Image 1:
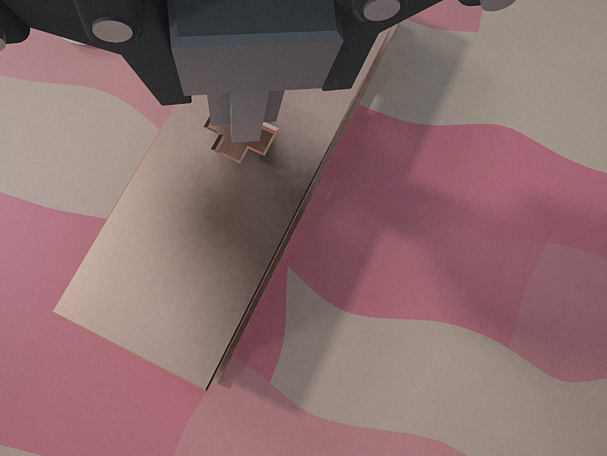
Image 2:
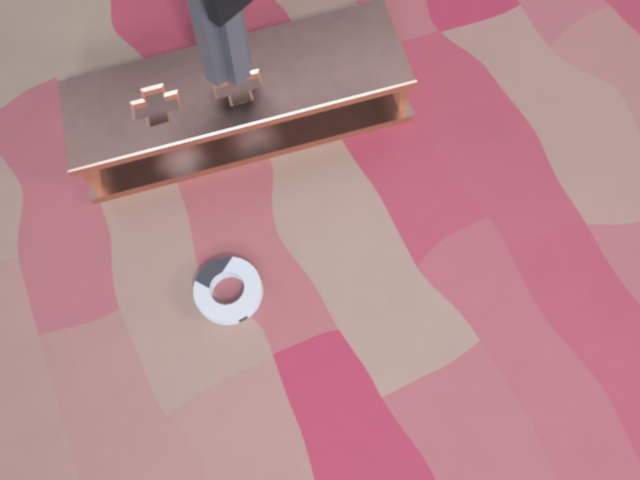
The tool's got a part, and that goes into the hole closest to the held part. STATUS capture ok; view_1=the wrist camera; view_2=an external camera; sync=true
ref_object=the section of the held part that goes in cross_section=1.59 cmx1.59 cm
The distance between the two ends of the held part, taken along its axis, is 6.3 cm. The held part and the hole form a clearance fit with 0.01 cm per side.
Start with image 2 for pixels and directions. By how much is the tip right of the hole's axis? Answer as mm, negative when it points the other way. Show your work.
Tip at [229, 71], hole at [237, 84]
Gap along the axis ≈ 7.2 mm
Pushed straight in, it lands at [233, 84]
Its miss has a component of 4.3 px left
Scale that way ≈ 2.78 px/mm
Offset = 4.3 / 2.78 = 1.5 mm
=> -1.5
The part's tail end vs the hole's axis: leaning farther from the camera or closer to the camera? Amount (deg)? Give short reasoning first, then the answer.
If it were straight, the part would be seen about 41° from end-on
It's seen about 49° from end-on
Its tail end leans 49 - 41 = 8° farther from the camera, so its tip points closer to the camera
=> Farther, 8°
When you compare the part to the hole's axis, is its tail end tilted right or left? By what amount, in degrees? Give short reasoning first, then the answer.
Tip at [229, 71]
10 mm back along its center line: [224, 49]
If it were straight, that would be at [223, 52]
The difference has a component of 2.3 px right
At about 2.96 px/mm, that's 2.3 / 2.96 = 0.8 mm
Its tail end leans asin(0.8 / 10) = 5° that way, so its tip points left
=> Right, 5°
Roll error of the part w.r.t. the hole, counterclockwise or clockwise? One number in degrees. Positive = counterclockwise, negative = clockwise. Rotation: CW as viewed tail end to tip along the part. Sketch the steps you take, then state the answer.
Across its tip, its midline runs from [212, 83] to [244, 60]
Matched to the hole, that would run from [207, 76] to [250, 67]
So it's rolled about 33° counterclockwise
=> 33
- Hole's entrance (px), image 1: [241, 127]
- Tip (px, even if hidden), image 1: [242, 110]
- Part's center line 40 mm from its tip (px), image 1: [246, 37]
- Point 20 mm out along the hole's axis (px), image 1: [234, 91]
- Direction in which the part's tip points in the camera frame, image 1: [-0.13, 0.09, 0.99]
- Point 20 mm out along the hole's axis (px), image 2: [226, 46]
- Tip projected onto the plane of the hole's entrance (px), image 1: [244, 122]
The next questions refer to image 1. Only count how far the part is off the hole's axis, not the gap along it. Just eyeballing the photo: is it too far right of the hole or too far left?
It's too far right.
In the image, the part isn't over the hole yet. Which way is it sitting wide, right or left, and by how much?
Right, 1.0 mm
